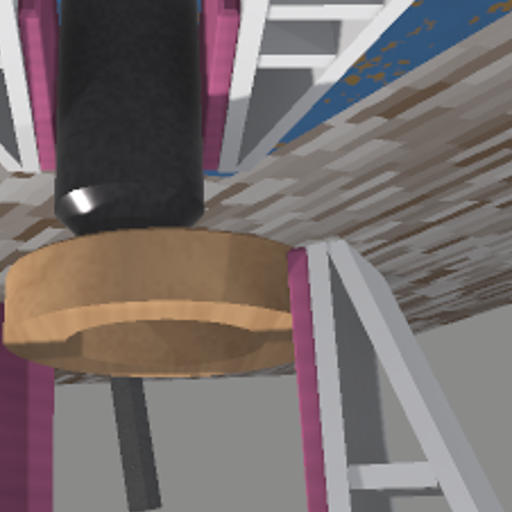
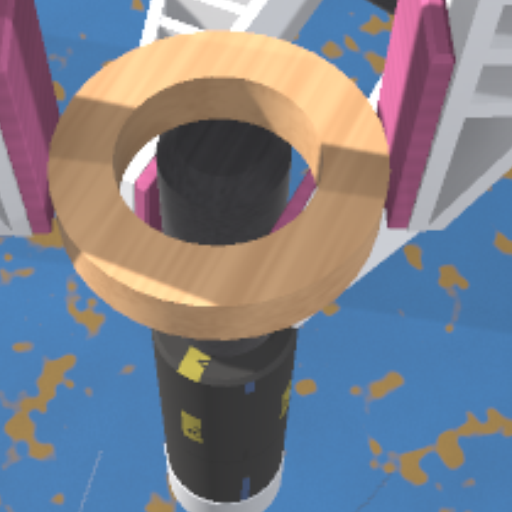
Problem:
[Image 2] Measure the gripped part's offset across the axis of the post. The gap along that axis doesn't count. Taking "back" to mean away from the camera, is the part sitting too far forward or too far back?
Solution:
too far forward
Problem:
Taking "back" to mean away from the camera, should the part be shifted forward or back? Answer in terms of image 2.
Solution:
back
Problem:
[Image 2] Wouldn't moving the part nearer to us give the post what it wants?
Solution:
No
